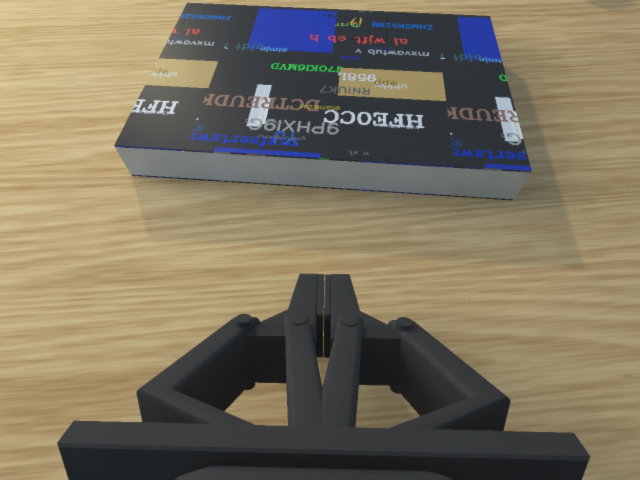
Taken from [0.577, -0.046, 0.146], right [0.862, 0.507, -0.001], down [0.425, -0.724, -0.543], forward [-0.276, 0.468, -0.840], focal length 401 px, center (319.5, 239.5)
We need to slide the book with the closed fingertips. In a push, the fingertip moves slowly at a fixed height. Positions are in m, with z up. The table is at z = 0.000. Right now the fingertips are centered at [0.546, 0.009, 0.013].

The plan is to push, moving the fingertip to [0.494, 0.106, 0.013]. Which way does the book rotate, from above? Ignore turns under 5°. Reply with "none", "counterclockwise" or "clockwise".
none
